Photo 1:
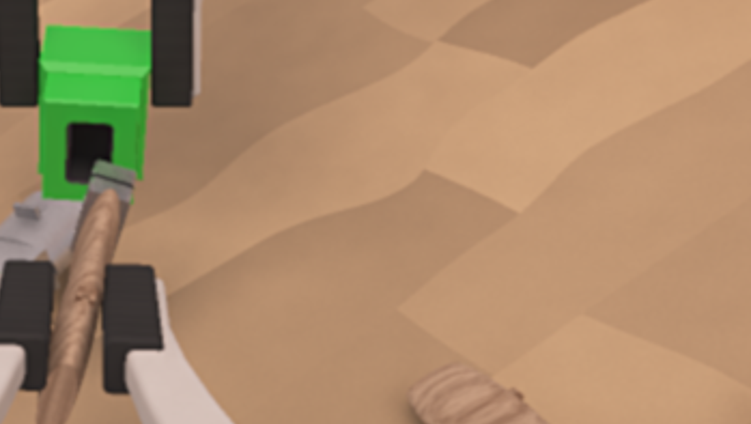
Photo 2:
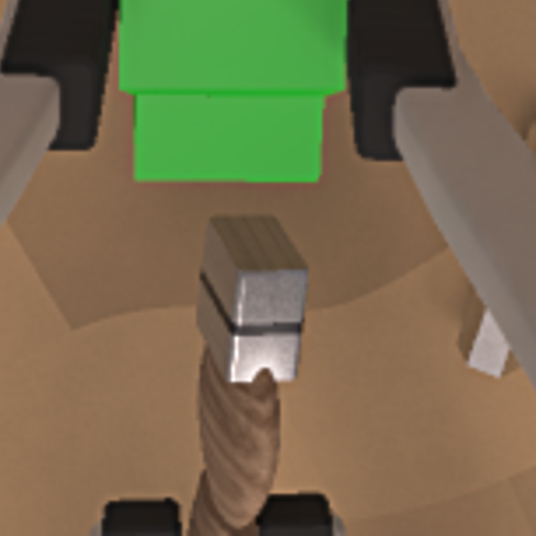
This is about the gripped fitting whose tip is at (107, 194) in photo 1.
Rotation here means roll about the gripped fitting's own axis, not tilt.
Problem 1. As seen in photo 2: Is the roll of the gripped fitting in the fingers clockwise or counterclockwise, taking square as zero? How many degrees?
Counterclockwise, 13°

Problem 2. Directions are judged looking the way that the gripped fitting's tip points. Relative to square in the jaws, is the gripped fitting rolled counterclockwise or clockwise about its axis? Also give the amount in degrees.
Clockwise, 13°
